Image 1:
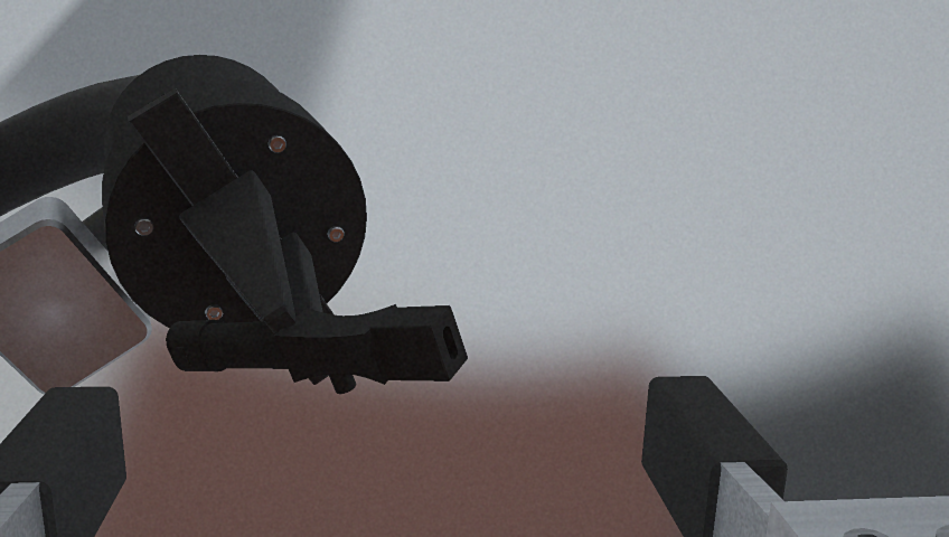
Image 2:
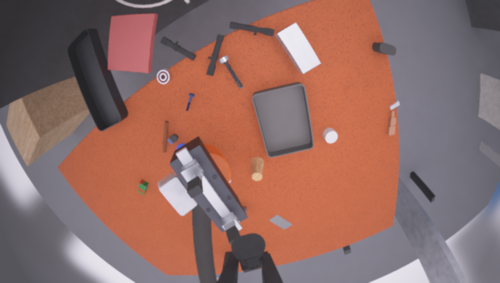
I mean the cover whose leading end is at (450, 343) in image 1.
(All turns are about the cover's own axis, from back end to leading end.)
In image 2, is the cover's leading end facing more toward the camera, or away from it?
Away
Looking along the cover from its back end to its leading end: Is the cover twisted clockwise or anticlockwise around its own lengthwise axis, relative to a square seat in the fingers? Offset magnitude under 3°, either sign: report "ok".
Anticlockwise
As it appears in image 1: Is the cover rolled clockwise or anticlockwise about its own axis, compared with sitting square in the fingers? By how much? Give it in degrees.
16° clockwise
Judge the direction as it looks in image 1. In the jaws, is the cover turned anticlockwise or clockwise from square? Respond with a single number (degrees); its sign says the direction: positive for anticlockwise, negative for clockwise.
-16
